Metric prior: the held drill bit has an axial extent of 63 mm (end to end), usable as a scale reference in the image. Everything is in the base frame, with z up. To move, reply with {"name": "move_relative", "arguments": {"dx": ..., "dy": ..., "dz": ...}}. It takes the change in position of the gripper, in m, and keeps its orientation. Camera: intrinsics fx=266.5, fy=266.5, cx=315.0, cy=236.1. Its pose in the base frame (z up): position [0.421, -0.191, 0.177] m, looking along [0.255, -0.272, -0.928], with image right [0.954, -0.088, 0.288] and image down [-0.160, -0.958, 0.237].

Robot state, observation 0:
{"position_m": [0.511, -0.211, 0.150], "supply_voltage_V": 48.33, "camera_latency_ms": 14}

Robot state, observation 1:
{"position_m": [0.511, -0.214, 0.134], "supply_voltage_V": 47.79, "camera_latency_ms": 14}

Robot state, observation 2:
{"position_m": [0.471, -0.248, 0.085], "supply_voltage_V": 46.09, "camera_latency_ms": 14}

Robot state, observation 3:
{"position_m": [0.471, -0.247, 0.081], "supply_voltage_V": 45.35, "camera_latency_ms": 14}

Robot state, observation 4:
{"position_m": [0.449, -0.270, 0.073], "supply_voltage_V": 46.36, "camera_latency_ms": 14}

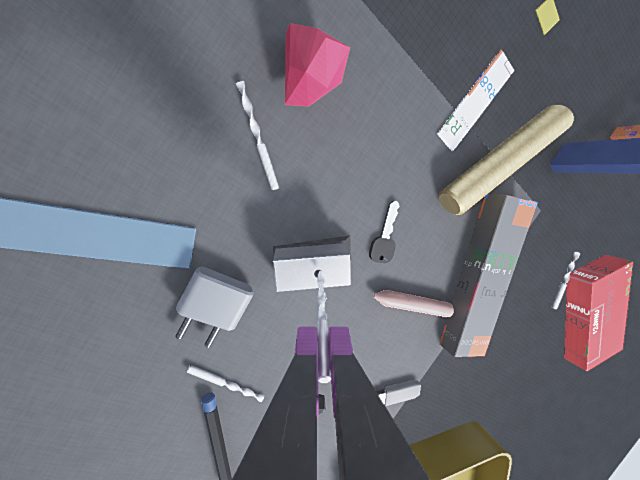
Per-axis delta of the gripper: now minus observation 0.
[-0.062, -0.059, -0.077]
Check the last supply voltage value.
46.36 V
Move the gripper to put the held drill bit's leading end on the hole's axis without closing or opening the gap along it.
{"name": "move_relative", "arguments": {"dx": -0.001, "dy": -0.002, "dz": 0.000}}
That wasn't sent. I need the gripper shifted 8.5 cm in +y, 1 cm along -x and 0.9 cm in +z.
{"name": "move_relative", "arguments": {"dx": -0.010, "dy": 0.085, "dz": 0.009}}
